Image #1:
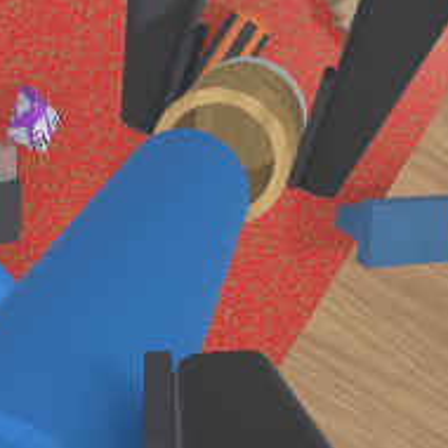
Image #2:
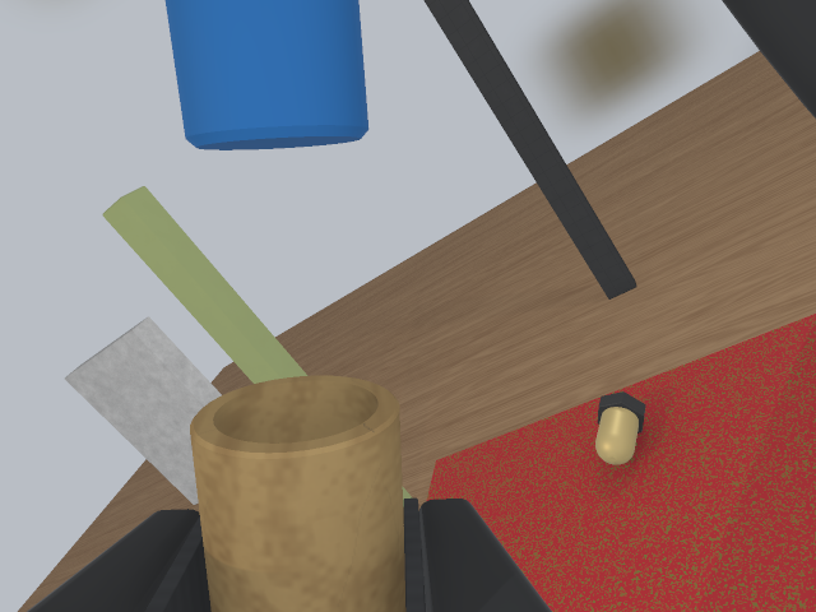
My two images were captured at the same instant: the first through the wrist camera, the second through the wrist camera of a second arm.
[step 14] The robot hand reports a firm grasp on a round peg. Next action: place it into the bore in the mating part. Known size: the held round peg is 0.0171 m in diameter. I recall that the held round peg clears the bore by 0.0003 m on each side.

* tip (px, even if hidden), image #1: (185, 190)
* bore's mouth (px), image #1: (218, 158)
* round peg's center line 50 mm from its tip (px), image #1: (99, 340)
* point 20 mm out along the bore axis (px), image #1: (196, 191)
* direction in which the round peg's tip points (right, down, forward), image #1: [0.17, -0.06, 0.98]
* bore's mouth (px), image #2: (297, 407)
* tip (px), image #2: (280, 143)
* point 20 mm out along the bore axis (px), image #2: (283, 224)
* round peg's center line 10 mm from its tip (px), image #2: (268, 31)
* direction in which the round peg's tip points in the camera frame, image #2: [0.07, 0.97, 0.22]
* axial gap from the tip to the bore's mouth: 28 mm
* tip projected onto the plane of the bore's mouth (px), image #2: (301, 414)
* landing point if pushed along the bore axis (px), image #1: (218, 144)
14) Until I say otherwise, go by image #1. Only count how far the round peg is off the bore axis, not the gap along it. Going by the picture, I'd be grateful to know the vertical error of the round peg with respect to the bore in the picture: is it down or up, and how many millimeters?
Up, 2 mm
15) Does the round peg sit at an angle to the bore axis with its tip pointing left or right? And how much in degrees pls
left, 2.1°
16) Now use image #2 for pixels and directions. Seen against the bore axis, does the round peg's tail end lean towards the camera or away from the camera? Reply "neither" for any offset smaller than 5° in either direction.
neither
